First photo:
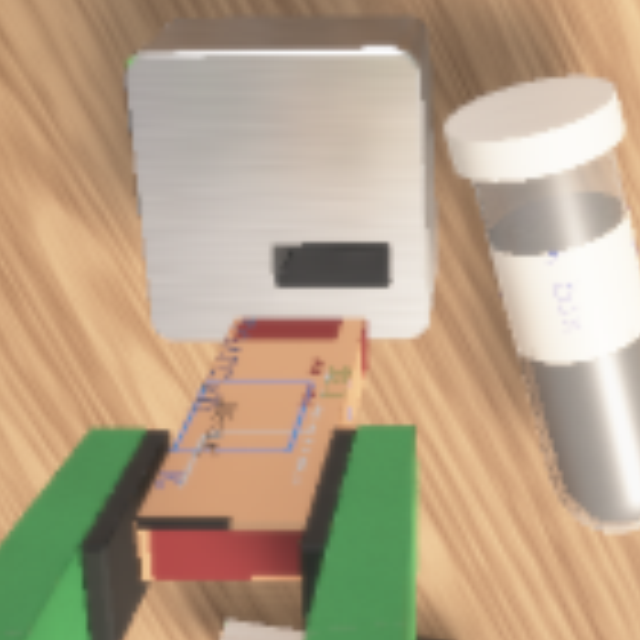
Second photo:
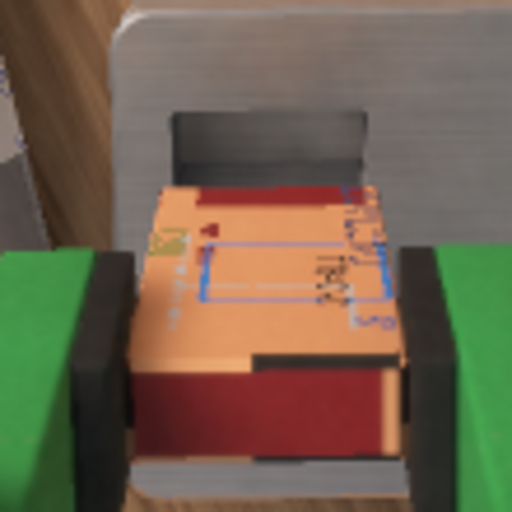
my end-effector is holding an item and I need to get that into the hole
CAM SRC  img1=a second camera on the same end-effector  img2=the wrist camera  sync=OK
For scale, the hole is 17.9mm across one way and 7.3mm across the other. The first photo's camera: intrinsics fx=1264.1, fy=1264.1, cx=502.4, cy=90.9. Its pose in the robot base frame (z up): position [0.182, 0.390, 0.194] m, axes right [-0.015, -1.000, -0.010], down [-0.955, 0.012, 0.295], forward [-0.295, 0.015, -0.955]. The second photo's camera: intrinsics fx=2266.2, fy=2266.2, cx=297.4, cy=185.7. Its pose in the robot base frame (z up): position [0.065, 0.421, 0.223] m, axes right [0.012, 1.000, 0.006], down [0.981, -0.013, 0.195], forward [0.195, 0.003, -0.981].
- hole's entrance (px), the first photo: [331, 265]
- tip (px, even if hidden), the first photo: [302, 339]
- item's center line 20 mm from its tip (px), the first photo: [273, 417]
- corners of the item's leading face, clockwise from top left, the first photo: [239, 319], [363, 318], [365, 358], [242, 359]
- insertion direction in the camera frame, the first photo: [0.01, -0.30, 0.96]
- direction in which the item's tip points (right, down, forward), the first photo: [0.01, -0.26, 0.97]
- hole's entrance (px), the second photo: [269, 150]
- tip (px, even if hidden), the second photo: [269, 226]
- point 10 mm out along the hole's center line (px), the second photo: [269, 170]
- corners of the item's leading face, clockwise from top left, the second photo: [167, 193], [371, 190], [371, 259], [169, 261]
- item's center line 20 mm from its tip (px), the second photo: [268, 295]
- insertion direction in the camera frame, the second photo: [-0.01, -0.19, 0.98]
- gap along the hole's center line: 25.7 mm
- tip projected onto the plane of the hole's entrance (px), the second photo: [271, 166]
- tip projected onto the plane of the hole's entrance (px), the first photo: [330, 256]

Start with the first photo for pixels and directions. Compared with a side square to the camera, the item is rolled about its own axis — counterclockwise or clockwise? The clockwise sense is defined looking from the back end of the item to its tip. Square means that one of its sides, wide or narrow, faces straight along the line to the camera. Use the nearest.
counterclockwise

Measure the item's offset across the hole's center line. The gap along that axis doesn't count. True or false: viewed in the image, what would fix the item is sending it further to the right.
True

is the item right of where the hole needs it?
no

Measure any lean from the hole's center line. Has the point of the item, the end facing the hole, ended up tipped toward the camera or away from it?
Away from it

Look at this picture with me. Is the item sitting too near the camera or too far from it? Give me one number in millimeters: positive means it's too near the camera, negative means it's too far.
+1.4 mm

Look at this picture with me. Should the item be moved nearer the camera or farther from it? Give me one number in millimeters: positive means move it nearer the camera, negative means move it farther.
-1.4 mm
